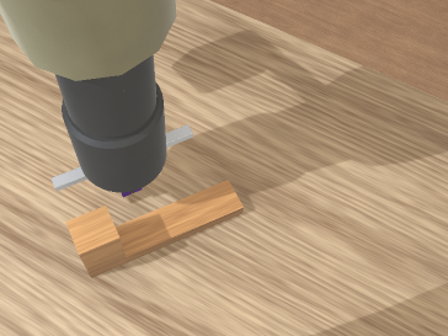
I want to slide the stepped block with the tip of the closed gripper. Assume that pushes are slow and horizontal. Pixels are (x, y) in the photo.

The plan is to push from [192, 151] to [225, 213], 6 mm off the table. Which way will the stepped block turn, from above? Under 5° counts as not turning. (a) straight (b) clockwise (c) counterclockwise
b
